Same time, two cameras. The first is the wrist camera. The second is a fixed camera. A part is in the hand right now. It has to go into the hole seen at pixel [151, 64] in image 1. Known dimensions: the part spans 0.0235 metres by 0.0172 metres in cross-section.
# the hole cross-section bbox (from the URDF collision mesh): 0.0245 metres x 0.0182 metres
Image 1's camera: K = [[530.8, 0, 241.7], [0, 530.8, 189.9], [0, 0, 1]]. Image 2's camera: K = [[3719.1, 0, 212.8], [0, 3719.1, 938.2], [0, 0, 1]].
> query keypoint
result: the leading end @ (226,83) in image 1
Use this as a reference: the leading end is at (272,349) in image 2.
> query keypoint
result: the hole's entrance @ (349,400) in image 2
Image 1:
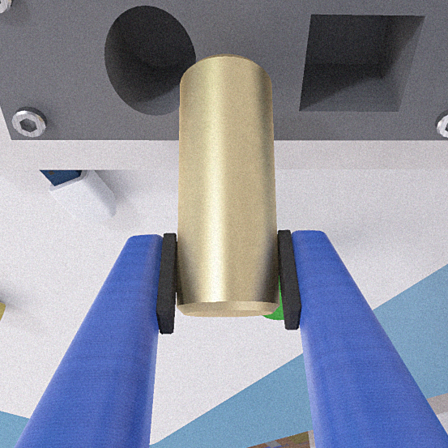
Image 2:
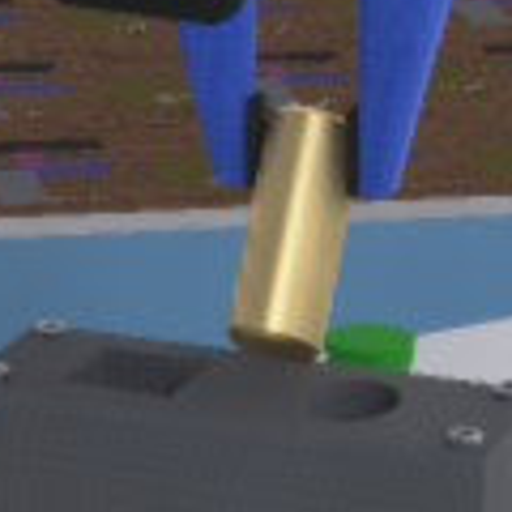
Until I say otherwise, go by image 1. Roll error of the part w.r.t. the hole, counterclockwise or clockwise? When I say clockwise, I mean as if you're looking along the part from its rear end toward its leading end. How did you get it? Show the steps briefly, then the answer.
Across its leading end, its midline runs from (187,83) to (264,82)
Matched to the hole, that would run from (187,82) to (264,83)
So it's rolled about 2° counterclockwise
=> Counterclockwise
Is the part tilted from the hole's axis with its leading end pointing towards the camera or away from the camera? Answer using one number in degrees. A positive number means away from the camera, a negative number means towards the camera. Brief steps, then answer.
If it were straight, the part would be seen about 32° from end-on
It's seen about 62° from end-on
Its rear end leans 62 - 32 = 30° away from the camera, so its leading end points towards the camera
=> -30
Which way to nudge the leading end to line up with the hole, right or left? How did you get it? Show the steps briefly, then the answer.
Leading end at (226,83), hole at (151,64)
Gap along the axis ≈ 7.9 mm
Pushed straight in, it lands at (225,61)
Its miss has a component of 73.9 px right
Scale that way ≈ 5.05 px/mm
Offset = 73.9 / 5.05 = 14.6 mm
=> Left
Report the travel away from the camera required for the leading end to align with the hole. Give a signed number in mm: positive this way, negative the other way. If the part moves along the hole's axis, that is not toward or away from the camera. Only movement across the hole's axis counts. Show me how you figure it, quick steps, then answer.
Image 1: leading end at (226,83), hole at (151,64)
Image 2: leading end at (272,349), hole at (349,400)
Let g be the gap along the axis, d the offset away from image 1's camera, and s the offset to the right in image 1
s ≈ 14.6 mm
In image 1 it looks 0.4 mm out along the axis: 0.51 g + 0.86 d - 0.11 s = 0.4
In image 2 it looks 8.8 mm out along the axis: 0.94 g + 0.3 d + 0.14 s = 8.8
Solving: g = 7.9 mm, d = -2.4 mm
=> 2.4
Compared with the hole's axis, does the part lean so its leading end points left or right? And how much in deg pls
Left, 3 degrees
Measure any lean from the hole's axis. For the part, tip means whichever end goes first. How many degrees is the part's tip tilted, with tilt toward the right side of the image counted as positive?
-3°
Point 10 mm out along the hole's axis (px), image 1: (146,92)
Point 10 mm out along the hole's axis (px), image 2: (350,347)
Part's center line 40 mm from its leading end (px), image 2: (314,136)
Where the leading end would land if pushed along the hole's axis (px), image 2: (271,391)
